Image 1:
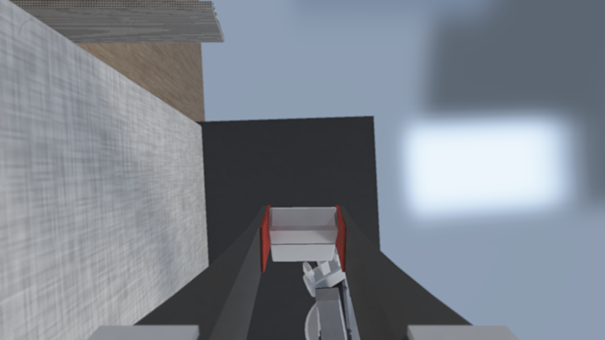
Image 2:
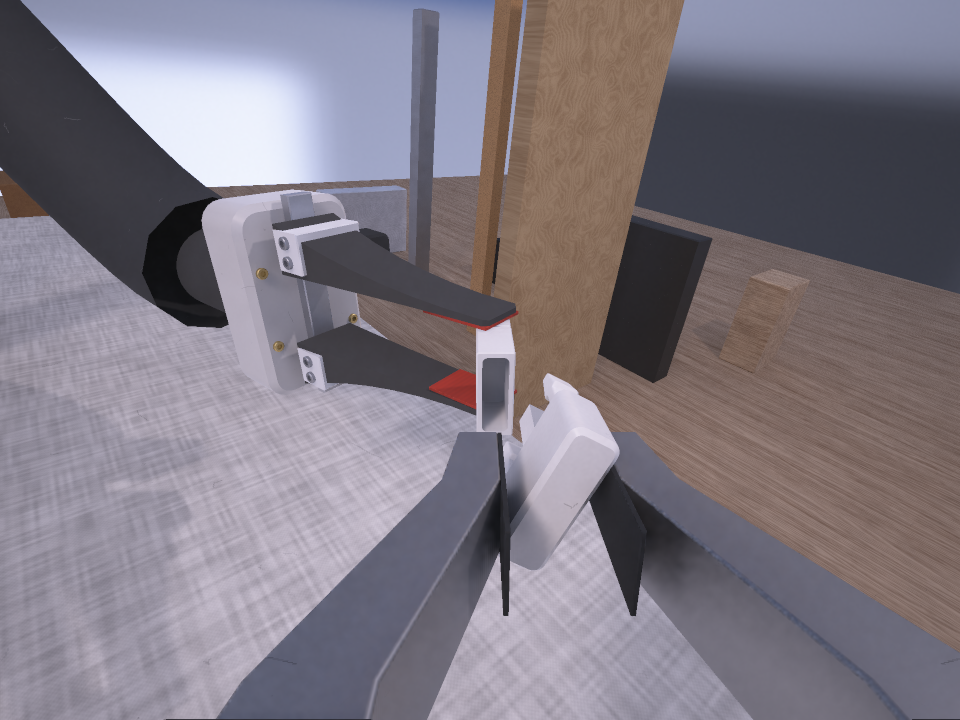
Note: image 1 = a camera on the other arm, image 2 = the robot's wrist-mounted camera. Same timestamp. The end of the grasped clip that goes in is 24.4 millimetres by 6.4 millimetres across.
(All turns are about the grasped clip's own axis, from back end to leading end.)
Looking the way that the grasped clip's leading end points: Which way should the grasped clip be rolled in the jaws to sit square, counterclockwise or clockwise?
counterclockwise

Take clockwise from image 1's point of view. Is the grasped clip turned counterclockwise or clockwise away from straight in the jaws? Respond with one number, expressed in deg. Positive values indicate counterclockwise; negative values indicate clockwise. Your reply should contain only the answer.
+28

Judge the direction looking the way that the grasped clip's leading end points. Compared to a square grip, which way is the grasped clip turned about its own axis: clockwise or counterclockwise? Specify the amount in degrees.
clockwise, 28 deg

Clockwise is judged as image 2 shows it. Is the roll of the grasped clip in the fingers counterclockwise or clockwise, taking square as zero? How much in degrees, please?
clockwise, 28 deg
